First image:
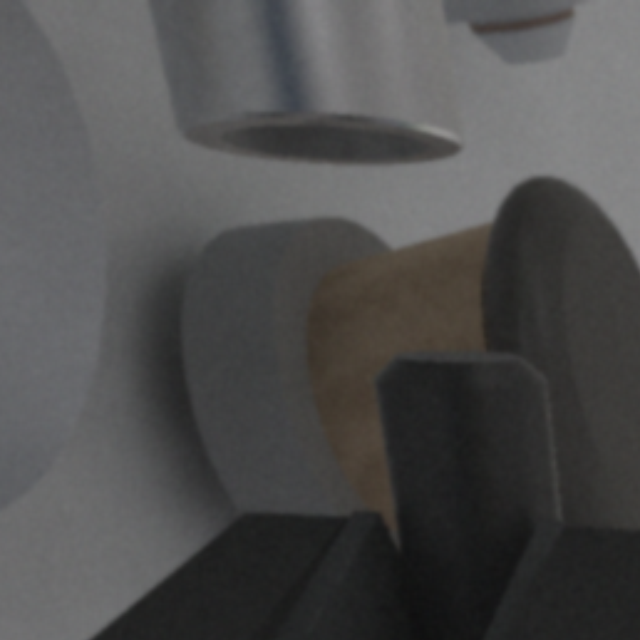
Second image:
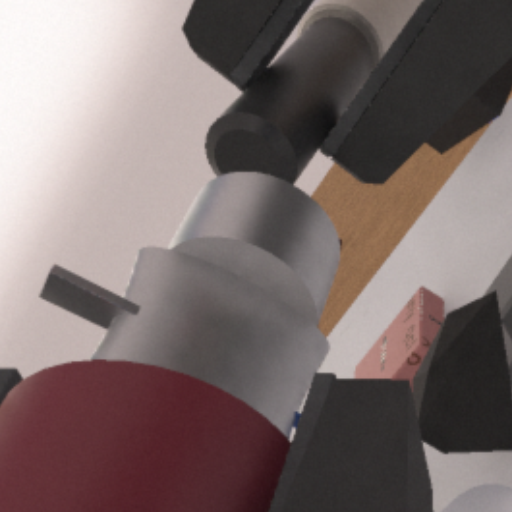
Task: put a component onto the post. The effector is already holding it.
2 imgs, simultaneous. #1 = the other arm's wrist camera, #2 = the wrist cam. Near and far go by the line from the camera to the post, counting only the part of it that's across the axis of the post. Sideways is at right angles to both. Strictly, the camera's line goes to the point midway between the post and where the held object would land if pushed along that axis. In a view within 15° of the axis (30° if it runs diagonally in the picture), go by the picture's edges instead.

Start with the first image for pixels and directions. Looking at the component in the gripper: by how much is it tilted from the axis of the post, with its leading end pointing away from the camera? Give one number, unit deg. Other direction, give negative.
-8

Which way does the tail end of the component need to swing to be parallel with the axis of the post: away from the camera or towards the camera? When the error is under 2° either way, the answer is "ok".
Towards

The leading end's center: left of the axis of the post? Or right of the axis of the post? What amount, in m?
0.006 m left

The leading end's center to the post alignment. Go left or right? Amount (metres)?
0.006 m right

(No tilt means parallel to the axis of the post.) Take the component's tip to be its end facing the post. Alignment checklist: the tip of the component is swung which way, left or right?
right

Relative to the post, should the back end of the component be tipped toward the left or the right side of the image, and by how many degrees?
Toward the right side, 2 degrees
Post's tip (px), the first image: x=459, y=356
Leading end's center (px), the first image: x=329, y=143
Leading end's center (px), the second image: x=268, y=235
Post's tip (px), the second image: x=248, y=162
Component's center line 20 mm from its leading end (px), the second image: x=217, y=350
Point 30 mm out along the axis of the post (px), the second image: x=153, y=275
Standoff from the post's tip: 0.012 m
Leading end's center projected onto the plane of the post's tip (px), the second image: x=297, y=193
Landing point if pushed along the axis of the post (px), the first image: x=361, y=351
